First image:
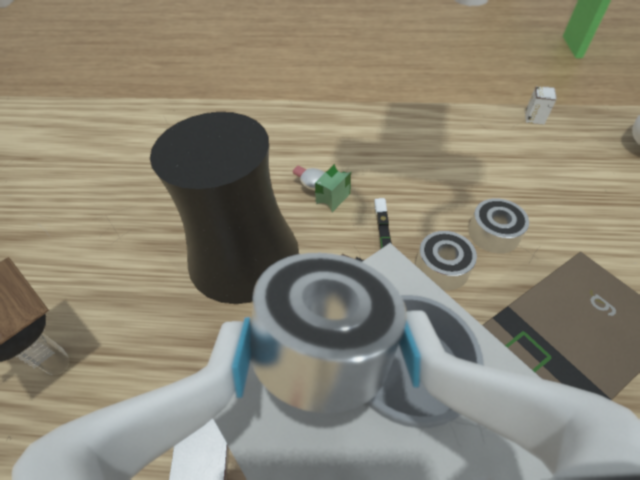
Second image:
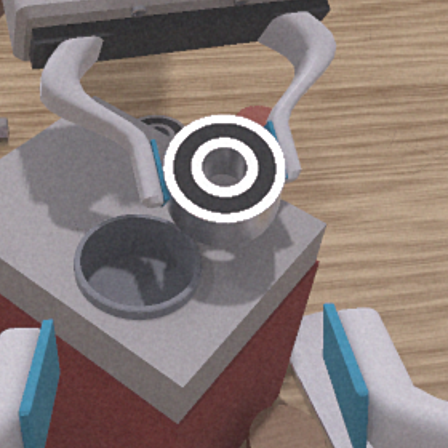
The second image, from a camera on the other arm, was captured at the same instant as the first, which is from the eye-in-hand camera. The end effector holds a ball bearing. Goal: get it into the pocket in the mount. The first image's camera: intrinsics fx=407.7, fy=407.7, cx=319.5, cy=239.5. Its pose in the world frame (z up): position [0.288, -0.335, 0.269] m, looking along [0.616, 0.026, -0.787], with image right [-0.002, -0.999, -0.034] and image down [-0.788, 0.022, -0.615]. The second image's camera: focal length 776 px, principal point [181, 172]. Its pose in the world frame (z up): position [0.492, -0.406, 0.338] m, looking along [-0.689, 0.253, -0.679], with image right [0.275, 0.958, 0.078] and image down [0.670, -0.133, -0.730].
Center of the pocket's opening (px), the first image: [414, 352]
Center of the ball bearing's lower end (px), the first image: [320, 349]
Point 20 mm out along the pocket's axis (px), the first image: [425, 322]
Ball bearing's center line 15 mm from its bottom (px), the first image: [328, 307]
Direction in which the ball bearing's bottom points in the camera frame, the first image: [-0.14, 0.82, 0.56]
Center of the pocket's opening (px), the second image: [138, 259]
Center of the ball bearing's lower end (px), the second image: [222, 193]
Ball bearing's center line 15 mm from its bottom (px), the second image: [224, 171]
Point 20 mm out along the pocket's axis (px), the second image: [141, 215]
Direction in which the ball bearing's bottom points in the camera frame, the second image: [0.01, 0.46, 0.89]
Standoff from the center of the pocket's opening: 18.0 mm
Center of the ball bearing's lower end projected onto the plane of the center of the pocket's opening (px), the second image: [216, 232]
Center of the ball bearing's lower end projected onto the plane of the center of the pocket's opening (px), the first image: [322, 373]

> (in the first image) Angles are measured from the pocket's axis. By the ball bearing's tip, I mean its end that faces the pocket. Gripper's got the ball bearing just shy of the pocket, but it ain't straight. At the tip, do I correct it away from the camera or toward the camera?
Away

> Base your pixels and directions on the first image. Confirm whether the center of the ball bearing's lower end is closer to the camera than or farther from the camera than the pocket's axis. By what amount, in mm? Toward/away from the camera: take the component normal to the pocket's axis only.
Closer, 12.3 mm

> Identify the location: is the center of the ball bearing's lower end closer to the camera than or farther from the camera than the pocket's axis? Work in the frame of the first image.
Closer
